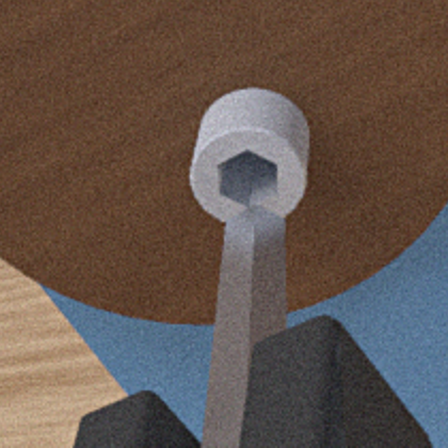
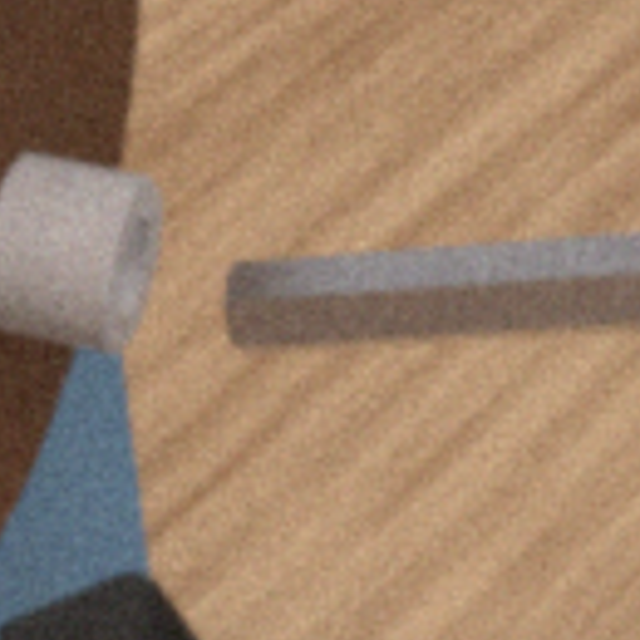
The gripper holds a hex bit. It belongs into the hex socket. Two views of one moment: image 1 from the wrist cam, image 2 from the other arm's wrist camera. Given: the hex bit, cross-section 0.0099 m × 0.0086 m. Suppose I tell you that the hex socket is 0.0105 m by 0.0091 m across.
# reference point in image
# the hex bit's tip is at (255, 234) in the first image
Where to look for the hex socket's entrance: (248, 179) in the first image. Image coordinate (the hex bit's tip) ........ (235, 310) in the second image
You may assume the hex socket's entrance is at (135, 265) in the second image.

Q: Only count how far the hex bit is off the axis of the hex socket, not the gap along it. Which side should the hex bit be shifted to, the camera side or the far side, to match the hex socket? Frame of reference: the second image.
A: The camera side, 3.0 mm.
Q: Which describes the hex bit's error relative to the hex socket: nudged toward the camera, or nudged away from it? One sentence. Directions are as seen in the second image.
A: It's nudged away from the camera.
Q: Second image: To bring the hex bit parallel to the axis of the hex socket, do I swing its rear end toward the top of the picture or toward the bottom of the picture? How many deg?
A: Down, 15°
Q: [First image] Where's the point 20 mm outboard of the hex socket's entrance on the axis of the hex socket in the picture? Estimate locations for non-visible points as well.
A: (236, 254)
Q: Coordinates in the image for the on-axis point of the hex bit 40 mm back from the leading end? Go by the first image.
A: (251, 343)
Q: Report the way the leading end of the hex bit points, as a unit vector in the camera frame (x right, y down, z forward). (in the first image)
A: [-0.10, -0.12, 0.99]
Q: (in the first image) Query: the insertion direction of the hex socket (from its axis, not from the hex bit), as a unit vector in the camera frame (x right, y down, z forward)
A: [-0.03, -0.37, 0.93]
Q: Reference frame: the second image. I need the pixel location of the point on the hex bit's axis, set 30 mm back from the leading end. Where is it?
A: (538, 289)
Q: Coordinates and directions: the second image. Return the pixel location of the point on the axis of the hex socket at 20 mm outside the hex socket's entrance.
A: (330, 306)
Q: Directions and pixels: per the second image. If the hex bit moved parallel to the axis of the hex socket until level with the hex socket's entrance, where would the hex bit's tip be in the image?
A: (137, 289)
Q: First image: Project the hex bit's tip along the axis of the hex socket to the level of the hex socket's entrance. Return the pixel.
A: (260, 197)
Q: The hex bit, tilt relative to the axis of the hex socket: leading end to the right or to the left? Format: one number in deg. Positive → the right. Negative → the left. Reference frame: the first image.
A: -2
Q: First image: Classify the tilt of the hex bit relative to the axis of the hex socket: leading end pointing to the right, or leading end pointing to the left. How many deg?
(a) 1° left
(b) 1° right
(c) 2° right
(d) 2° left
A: d
